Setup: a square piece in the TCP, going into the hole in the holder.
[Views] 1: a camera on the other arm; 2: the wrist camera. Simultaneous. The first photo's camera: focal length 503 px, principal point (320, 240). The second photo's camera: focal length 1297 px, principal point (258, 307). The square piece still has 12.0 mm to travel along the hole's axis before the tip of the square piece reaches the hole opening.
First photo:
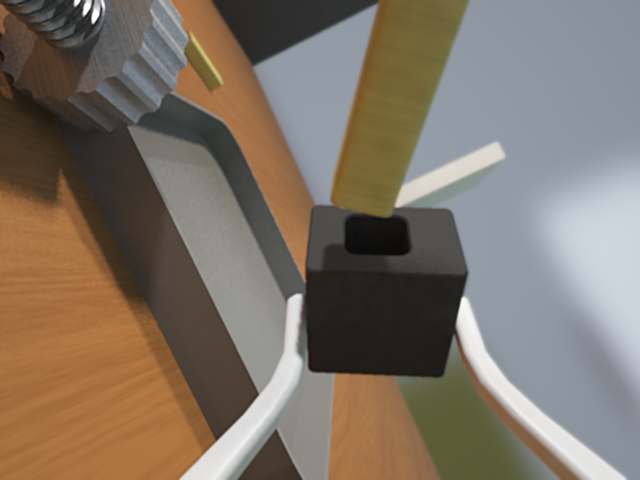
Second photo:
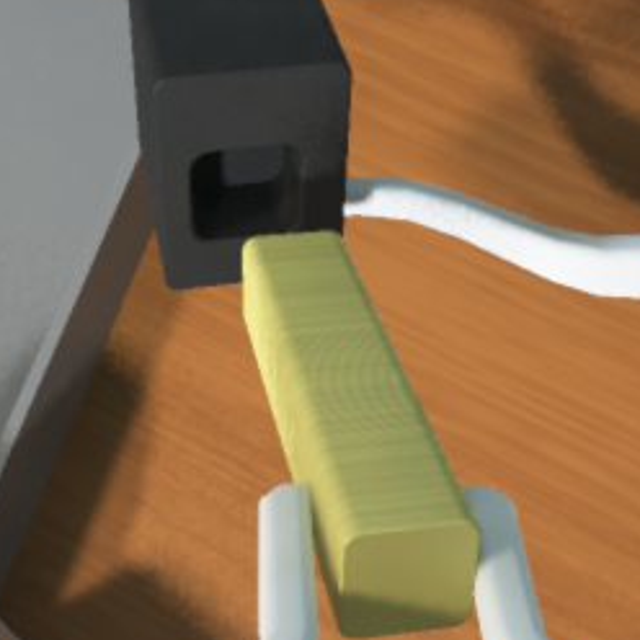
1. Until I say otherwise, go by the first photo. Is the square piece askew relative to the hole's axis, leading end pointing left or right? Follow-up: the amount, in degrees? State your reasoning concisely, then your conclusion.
Leading end at (361, 195)
30 mm back along its center line: (408, 43)
If it were straight, that would be at (370, 39)
The difference has a component of 38.5 px right
At about 6.22 px/mm, that's 38.5 / 6.22 = 6.2 mm
Its back end leans asin(6.2 / 30) = 12° that way, so its leading end points left
Final answer: Left, 12 degrees
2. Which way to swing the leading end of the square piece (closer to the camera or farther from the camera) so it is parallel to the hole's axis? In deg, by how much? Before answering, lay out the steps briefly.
If it were straight, the square piece would be seen about 57° from end-on
It's seen about 59° from end-on
Its back end leans 59 - 57 = 2° farther from the camera, so its leading end points closer to the camera
Final answer: Farther, 2 degrees
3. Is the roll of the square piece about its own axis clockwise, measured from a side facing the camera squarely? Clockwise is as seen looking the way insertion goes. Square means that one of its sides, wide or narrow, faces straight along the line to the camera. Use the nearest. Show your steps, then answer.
Across its leading end, its midline runs from (331, 189) to (391, 202)
Square to the camera, that would run from (331, 186) to (390, 204)
So it's rolled about 8° counterclockwise
Final answer: No
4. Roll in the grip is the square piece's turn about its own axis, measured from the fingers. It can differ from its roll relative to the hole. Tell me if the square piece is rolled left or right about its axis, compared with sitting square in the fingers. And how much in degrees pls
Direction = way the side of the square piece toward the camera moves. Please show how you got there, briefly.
Across its leading end, its midline runs from (331, 189) to (391, 202)
Square in the fingers, that would run from (331, 188) to (391, 202)
So it's rolled about 1° right
Final answer: Right, 1 degree
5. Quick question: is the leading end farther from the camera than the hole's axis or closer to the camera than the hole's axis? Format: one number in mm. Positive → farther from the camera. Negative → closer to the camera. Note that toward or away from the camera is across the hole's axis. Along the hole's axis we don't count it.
-3.8
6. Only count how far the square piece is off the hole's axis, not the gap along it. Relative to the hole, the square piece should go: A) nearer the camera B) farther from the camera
B
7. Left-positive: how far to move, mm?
-3.7 mm
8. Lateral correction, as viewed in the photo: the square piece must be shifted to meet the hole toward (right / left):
Right
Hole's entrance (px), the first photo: (376, 233)
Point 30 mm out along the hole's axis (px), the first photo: (387, 102)
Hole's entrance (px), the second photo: (247, 195)
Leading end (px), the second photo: (292, 277)
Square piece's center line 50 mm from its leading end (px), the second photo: (394, 543)
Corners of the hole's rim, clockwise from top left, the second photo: (190, 156), (302, 144), (300, 232), (194, 244)
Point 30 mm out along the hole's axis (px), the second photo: (292, 359)
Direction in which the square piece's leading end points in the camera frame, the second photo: [-0.16, -0.49, 0.86]
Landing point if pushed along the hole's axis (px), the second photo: (274, 217)
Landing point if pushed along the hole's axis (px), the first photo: (358, 243)
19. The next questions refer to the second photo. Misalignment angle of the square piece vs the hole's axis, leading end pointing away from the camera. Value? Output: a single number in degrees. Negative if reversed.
+12
